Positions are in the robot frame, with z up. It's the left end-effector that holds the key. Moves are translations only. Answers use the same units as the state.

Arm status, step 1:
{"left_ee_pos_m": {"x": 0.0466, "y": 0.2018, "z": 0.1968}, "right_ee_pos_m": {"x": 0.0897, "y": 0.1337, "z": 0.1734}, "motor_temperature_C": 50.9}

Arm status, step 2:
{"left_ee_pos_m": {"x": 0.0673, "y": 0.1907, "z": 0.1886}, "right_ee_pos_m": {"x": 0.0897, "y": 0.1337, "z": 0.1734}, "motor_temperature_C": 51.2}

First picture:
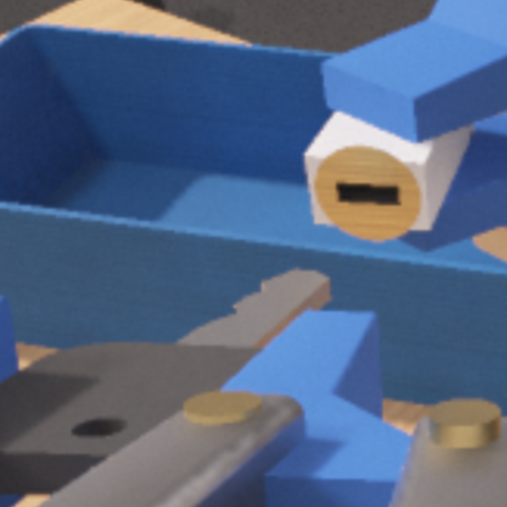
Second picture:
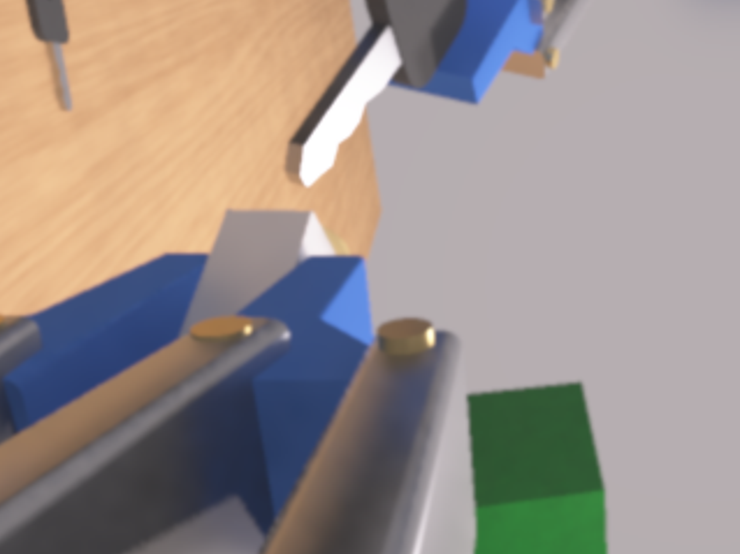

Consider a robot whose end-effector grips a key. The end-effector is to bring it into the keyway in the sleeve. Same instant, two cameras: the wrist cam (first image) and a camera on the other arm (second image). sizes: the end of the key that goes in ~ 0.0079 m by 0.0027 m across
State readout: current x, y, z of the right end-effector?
{"x": 0.0897, "y": 0.1337, "z": 0.1734}
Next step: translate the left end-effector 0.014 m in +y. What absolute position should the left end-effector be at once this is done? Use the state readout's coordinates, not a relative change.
{"x": 0.0673, "y": 0.2047, "z": 0.1886}
